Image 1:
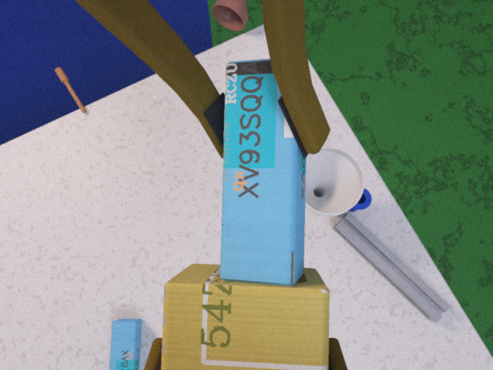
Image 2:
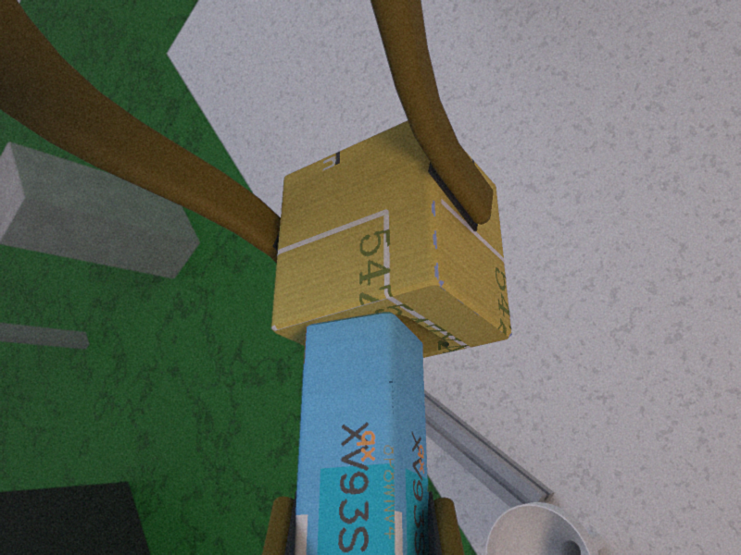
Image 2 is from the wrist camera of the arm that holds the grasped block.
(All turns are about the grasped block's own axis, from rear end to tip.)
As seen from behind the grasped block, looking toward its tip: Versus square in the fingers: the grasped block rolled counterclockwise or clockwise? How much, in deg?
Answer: counterclockwise, 24°
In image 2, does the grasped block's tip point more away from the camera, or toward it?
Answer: away
